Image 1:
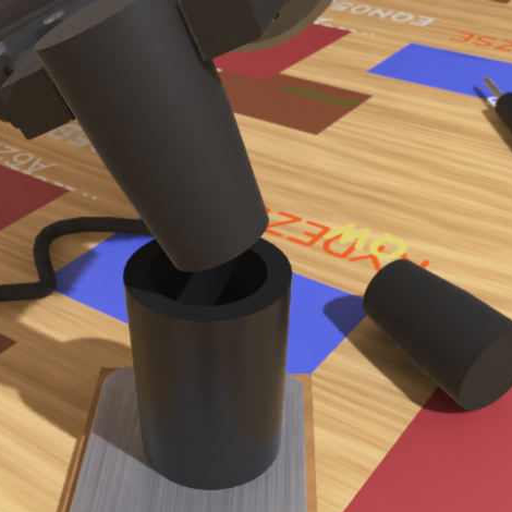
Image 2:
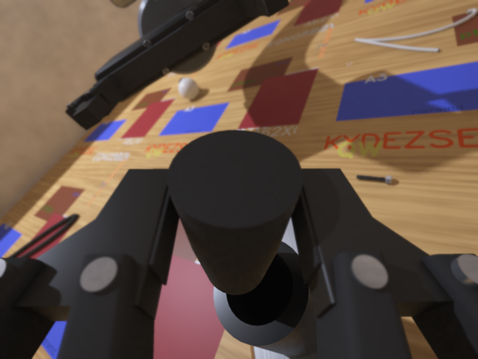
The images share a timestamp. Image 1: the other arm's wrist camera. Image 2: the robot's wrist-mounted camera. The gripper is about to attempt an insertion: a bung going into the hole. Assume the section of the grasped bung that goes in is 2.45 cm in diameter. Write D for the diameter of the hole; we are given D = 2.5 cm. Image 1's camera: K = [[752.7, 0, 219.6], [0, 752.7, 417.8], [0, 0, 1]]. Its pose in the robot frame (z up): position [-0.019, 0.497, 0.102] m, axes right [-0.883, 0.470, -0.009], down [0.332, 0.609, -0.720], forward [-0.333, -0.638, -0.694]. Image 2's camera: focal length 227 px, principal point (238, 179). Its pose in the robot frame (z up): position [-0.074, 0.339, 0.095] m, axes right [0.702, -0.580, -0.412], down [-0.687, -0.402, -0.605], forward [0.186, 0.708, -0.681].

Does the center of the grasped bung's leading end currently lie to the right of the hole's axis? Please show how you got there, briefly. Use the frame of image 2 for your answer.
Tip at (235, 262), hole at (257, 284)
Gap along the axis ≈ 10.4 mm
Pushed straight in, it lands at (247, 272)
Its miss has a component of 9.7 px to the left
Scale that way ≈ 2.61 px/mm
Offset = 9.7 / 2.61 = 3.7 mm
Answer: No
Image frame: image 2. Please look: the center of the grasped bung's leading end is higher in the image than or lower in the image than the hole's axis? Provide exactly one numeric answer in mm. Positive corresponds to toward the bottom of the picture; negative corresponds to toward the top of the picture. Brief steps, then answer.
Tip at (235, 262), hole at (257, 284)
Gap along the axis ≈ 10.4 mm
Pushed straight in, it lands at (247, 272)
Its miss has a component of 13.0 px toward the top of the picture
Scale that way ≈ 2.88 px/mm
Offset = 13.0 / 2.88 = 4.5 mm
Answer: -4.5
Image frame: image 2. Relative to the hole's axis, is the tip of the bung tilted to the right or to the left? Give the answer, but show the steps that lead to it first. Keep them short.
Tip at (235, 262)
30 mm back along its center line: (235, 211)
If it were straight, that would be at (184, 219)
The difference has a component of 46.4 px to the right
At about 3.68 px/mm, that's 46.4 / 3.68 = 12.6 mm
Its back end leans asin(12.6 / 30) = 25° that way, so its tip points to the left
Answer: Left
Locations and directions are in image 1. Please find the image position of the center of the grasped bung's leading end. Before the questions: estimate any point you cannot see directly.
(220, 239)
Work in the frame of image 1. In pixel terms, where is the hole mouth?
(207, 271)
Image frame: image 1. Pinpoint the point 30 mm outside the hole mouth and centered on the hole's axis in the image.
(204, 129)
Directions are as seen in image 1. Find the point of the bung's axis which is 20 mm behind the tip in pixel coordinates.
(173, 146)
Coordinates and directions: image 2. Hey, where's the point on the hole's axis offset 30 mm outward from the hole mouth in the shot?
(216, 250)
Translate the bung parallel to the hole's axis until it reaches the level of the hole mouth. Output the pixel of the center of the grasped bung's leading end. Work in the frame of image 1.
(220, 284)
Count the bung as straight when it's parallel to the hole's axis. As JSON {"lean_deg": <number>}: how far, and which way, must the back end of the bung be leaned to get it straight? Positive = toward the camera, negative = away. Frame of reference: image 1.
{"lean_deg": 5}
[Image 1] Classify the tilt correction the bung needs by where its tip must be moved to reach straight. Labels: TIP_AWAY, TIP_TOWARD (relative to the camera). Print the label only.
TIP_AWAY
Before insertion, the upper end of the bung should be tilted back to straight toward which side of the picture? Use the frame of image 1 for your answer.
Right
